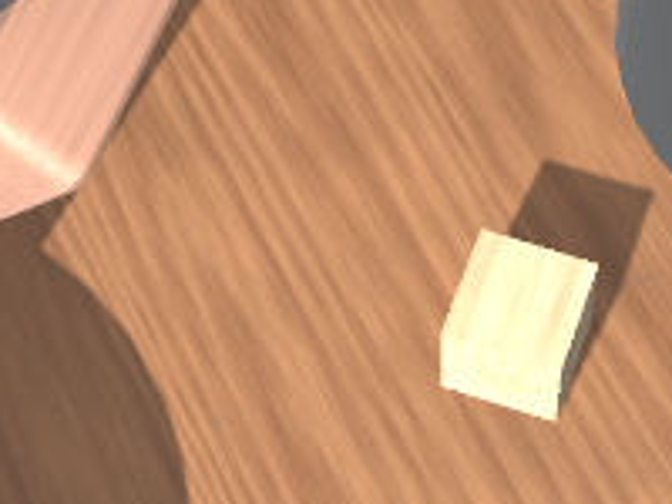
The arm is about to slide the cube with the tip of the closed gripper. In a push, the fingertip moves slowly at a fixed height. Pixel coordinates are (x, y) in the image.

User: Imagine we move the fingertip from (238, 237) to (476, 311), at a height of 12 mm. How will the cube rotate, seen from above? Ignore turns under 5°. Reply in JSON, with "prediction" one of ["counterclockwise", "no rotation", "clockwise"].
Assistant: {"prediction": "no rotation"}
